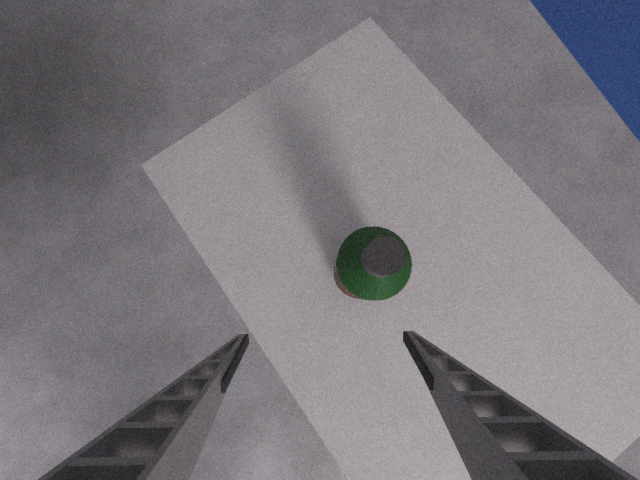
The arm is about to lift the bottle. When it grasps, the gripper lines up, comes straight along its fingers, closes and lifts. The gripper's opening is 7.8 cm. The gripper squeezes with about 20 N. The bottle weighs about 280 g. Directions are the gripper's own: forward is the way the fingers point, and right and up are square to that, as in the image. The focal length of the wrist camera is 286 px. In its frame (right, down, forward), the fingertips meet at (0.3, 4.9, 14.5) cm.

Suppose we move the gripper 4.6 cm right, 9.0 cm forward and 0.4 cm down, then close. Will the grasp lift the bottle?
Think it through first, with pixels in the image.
Open fingertips: (333, 287) and (429, 285)
Their height above the table: 11.4 cm
Way in: clear.
The fingers overlap it by 0.6 cm from their tips.
They meet a corner or a slope.
That's too steep for friction to hold.
Answer: No.

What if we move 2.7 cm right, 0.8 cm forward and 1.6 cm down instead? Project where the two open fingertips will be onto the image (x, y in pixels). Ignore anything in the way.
(304, 358) and (449, 356)

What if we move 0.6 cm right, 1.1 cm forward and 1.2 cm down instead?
(265, 349) and (407, 346)

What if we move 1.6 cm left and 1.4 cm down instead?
(219, 364) and (371, 361)

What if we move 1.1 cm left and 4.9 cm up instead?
(220, 245) and (382, 241)
